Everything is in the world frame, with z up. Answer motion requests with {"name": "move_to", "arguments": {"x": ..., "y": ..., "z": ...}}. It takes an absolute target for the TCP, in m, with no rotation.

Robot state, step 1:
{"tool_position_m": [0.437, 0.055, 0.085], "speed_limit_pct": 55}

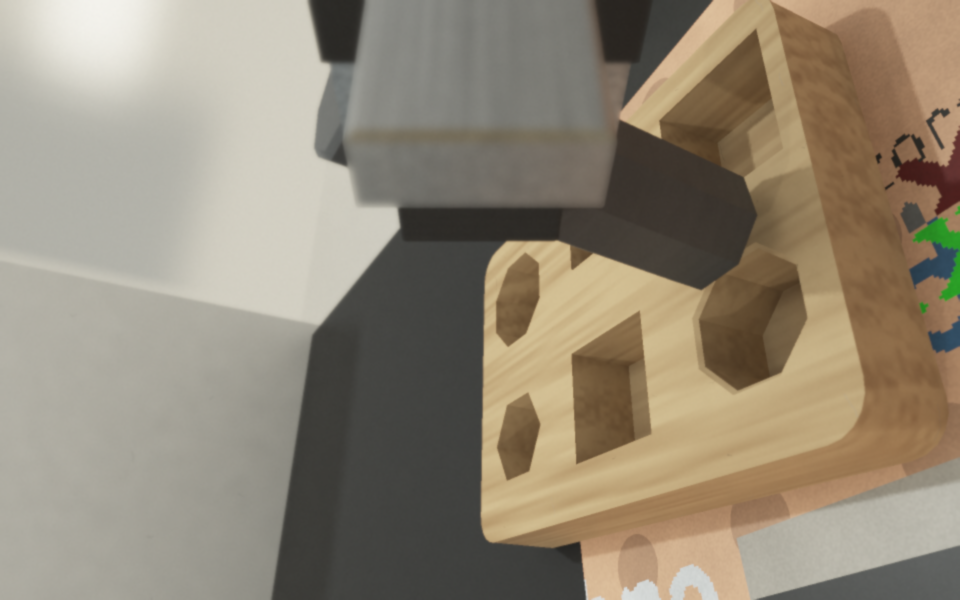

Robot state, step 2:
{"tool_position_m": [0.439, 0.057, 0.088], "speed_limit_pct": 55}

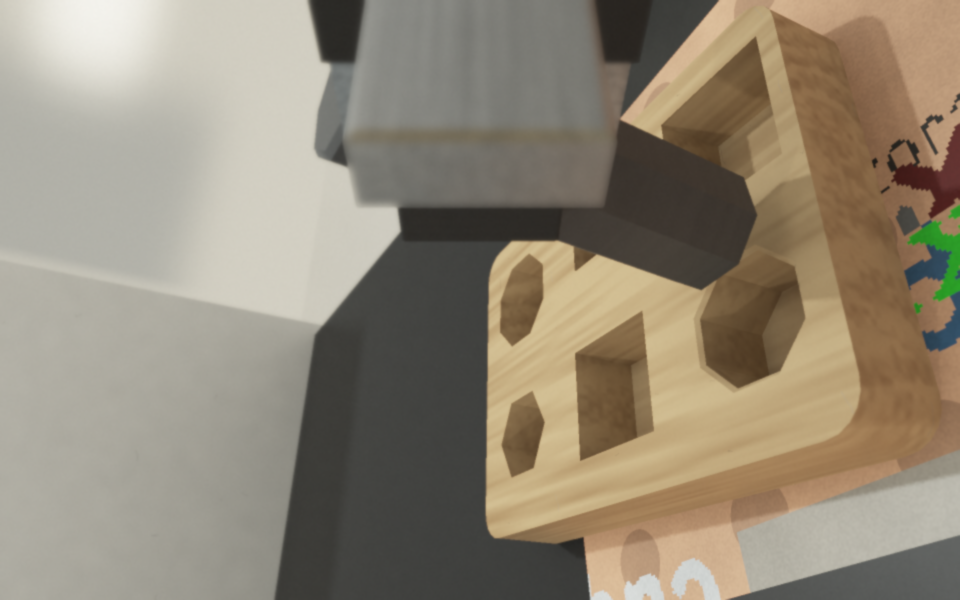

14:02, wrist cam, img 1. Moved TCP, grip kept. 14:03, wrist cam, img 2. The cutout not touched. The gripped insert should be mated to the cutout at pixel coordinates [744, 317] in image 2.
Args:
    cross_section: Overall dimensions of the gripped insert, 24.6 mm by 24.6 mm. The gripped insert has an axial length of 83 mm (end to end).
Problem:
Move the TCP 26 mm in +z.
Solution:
{"name": "move_to", "arguments": {"x": 0.439, "y": 0.057, "z": 0.114}}
